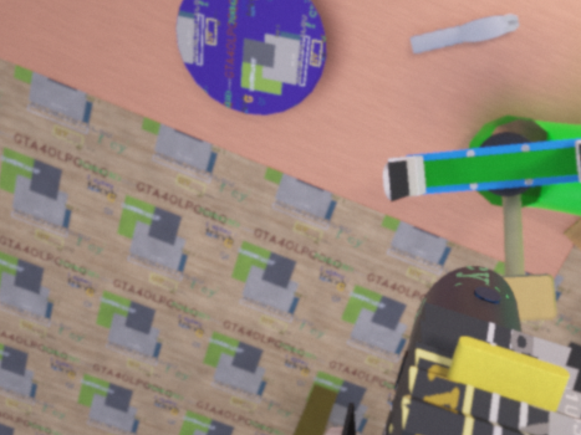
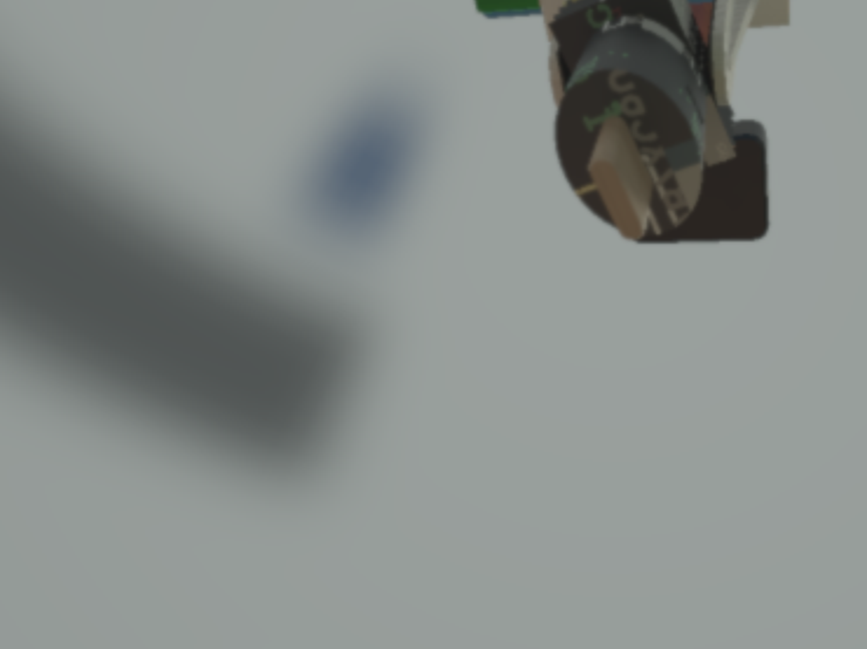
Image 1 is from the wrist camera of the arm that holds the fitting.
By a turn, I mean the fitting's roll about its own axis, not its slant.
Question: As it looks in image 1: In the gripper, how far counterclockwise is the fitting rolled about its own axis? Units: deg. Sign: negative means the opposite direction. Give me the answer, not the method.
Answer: -17
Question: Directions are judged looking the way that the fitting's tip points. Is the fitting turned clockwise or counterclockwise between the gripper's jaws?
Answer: clockwise
